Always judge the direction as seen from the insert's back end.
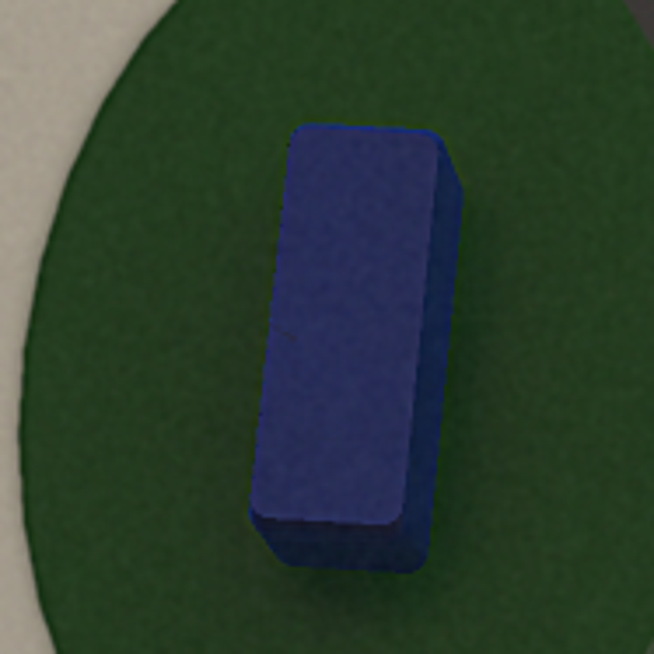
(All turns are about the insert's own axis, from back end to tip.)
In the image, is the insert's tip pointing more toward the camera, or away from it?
toward
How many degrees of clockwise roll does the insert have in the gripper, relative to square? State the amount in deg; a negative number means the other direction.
-9.9
